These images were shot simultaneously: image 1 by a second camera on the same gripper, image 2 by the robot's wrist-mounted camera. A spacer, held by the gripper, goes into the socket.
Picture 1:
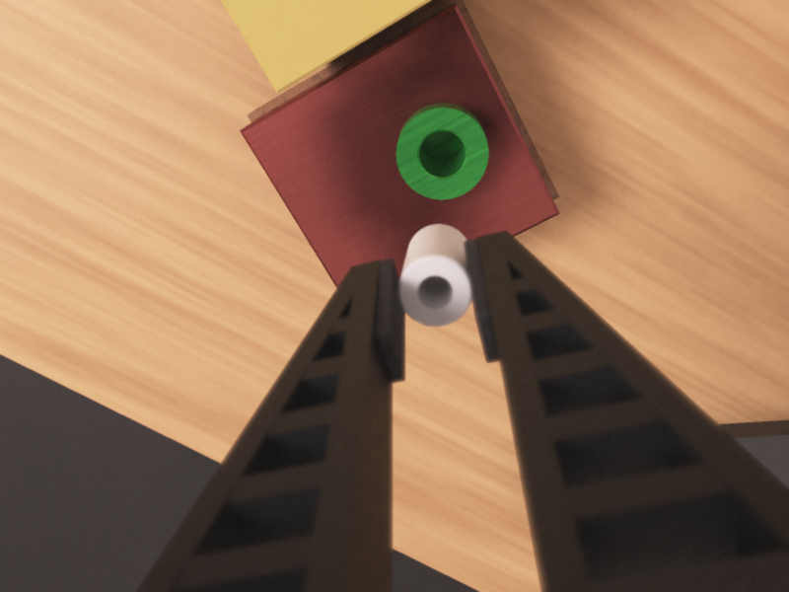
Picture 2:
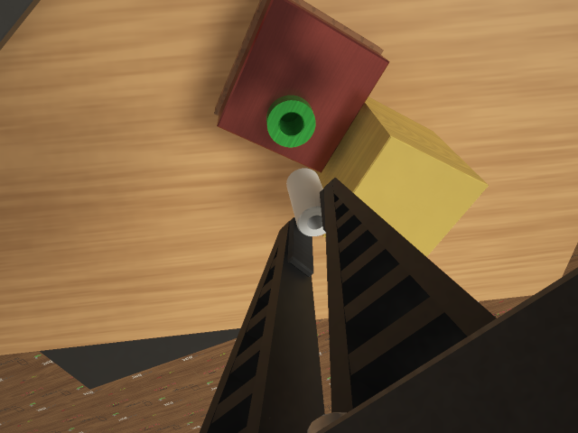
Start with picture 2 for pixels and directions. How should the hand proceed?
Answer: Swing the spacer's rear end 3 degrees left and 4 degrees closer to the camera, pivoting on its tip. Move the spacer 1 mm right and 5 mm farther from the camera. Then slide it straight in.
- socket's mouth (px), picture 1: [442, 154]
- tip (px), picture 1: [438, 255]
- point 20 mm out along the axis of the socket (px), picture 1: [442, 172]
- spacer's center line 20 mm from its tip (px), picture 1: [435, 288]
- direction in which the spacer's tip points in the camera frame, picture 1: [0.08, -0.30, 0.95]
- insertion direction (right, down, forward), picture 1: [0.05, -0.37, 0.93]
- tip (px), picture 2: [302, 182]
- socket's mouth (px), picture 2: [291, 124]
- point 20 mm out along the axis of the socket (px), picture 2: [295, 141]
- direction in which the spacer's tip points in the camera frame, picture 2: [-0.16, -0.61, 0.78]
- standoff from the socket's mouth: 65 mm
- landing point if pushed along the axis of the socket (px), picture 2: [287, 116]
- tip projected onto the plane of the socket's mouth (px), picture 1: [439, 172]
